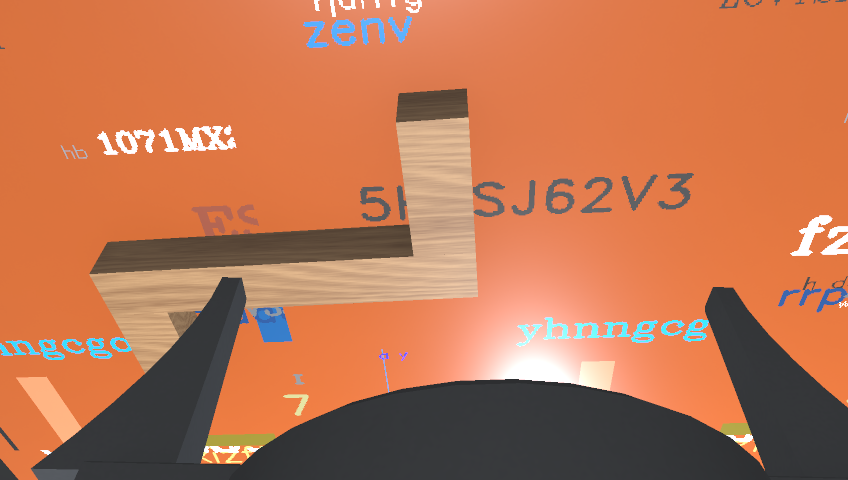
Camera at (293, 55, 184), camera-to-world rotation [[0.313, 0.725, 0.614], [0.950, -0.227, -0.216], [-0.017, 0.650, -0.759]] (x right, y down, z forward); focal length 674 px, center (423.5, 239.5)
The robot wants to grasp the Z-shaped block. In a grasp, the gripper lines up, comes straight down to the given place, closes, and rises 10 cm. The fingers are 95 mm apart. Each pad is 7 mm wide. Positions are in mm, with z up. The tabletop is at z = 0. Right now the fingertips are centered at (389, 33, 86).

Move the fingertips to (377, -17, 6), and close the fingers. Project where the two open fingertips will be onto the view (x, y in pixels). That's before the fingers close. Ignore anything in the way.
(134, 108) and (451, 114)

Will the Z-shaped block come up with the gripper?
No

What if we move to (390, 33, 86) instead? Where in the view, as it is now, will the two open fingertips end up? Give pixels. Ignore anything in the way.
(246, 291) and (708, 300)

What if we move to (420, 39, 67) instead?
(337, 314) and (715, 322)

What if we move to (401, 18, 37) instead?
(255, 203) and (600, 209)
